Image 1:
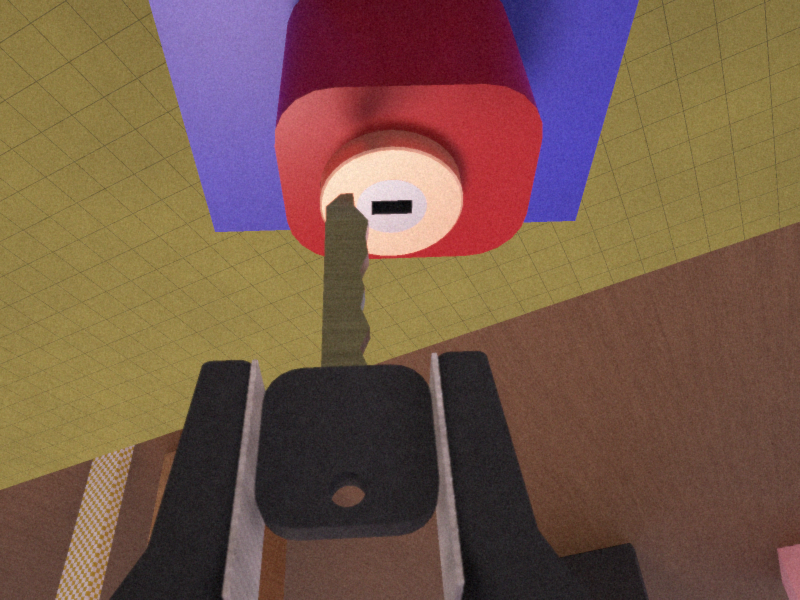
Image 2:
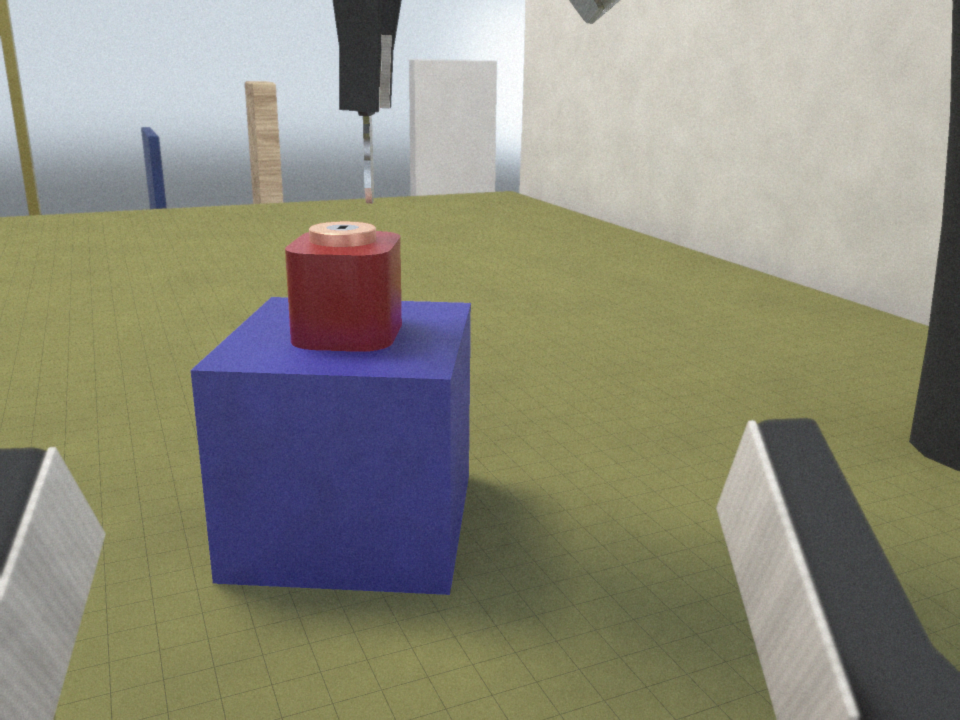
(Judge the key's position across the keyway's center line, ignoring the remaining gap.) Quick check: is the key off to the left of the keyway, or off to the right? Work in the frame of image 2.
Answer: It's off to the right.
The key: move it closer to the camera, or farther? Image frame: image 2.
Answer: Closer
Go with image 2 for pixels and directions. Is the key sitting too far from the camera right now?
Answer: Yes
